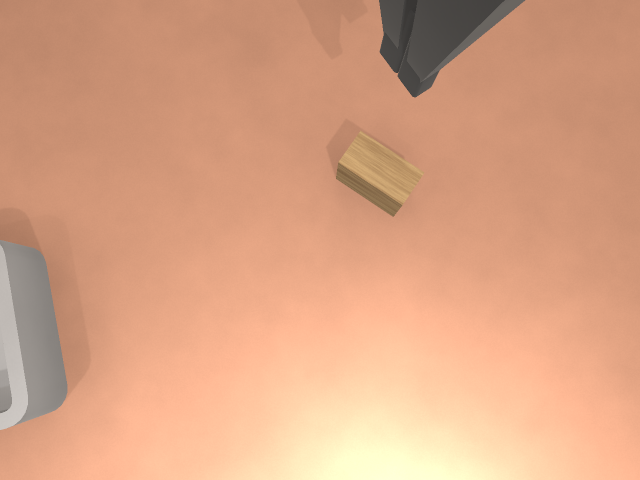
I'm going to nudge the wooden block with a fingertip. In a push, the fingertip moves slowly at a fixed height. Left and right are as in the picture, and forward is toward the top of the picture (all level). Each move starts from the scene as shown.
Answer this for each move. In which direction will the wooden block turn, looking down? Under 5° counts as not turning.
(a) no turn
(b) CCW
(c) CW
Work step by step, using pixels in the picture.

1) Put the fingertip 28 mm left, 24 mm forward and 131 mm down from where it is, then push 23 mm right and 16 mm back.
Center of mass: [377, 175]
Path: [321, 131] to [360, 157]
Looking along the push, its line passes 7 mm left of the center of mass.
Pushing on the left turns it clockwise.
Answer: c

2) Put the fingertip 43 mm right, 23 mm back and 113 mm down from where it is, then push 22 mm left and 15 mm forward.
Center of mass: [377, 175]
Path: [450, 202] to [409, 175]
Looking along the push, its line passes 8 mm right of the center of mass.
Pushing on the right turns it counterclockwise.
Answer: b

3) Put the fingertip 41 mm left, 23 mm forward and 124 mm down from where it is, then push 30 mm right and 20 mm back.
Center of mass: [377, 175]
Path: [299, 129] to [351, 162]
The line of the push goes through the center of mass.
That leaves almost no lever to turn it.
Answer: a
